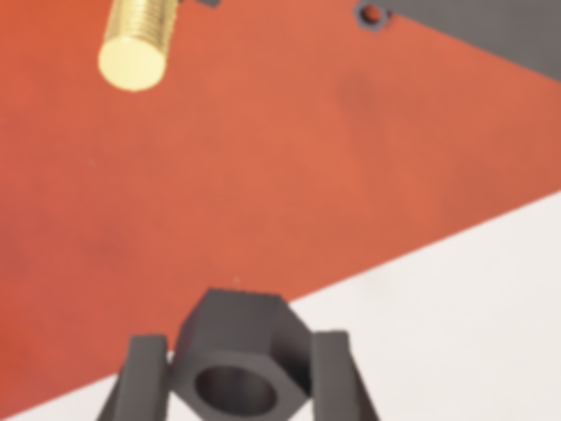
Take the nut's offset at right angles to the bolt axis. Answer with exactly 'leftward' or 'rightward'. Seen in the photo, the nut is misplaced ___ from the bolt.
rightward
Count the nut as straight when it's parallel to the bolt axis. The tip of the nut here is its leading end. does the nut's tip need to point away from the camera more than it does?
yes
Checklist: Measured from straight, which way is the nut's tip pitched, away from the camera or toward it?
The tip is pitched 3.1° toward the camera.
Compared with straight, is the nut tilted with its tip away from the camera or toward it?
It's tilted with its tip toward the camera.
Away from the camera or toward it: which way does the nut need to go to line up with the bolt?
toward
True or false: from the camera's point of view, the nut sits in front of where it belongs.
False
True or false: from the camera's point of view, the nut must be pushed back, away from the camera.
False
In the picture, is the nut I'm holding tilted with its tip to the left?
No
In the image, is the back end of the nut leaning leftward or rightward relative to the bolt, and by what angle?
Leftward, 10.6°
